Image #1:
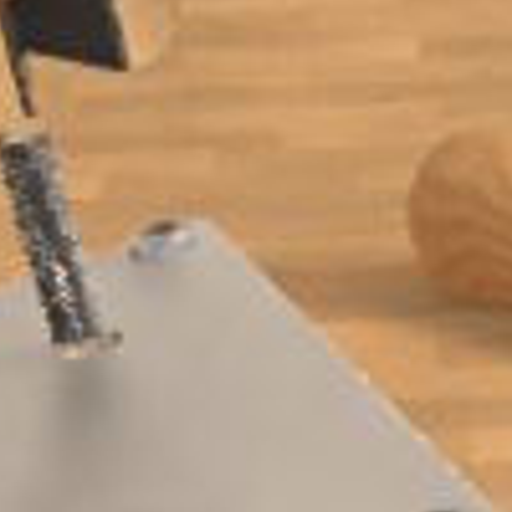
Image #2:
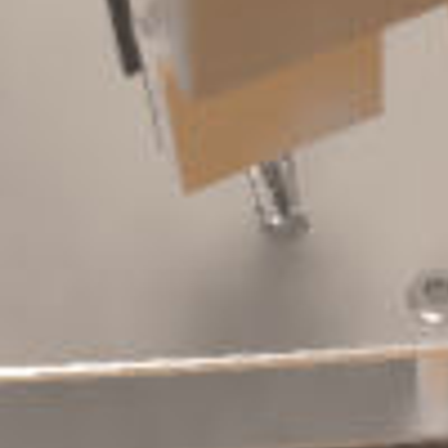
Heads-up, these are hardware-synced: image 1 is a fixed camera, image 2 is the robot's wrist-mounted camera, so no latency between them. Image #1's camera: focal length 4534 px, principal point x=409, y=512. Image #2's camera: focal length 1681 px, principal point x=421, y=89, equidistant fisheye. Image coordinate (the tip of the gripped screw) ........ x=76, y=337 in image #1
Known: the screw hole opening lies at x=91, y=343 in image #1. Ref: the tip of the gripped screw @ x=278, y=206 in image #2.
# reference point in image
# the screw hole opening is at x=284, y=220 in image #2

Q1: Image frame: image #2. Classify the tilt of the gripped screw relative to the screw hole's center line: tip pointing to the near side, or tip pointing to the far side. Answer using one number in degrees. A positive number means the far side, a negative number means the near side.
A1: -1

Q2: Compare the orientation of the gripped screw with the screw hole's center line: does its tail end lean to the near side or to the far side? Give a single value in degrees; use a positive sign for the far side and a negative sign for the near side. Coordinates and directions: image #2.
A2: +1

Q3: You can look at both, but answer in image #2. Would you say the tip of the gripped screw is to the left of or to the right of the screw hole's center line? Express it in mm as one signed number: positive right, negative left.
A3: -0.5

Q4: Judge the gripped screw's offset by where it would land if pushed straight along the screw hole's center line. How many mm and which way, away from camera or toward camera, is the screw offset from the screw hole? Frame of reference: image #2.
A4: 1.2 mm away from the camera.

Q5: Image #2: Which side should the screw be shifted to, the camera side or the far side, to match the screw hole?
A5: The camera side, 1.2 mm.
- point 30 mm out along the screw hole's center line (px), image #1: x=4, y=27
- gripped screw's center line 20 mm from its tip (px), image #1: x=18, y=131
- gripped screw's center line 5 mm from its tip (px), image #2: x=273, y=182
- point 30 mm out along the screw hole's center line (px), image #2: x=264, y=62
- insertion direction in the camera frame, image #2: [0.00, 0.58, 0.81]
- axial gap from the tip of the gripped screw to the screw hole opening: 1.2 mm
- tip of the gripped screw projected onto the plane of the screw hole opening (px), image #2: x=278, y=211
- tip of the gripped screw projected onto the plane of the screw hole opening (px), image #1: x=80, y=349
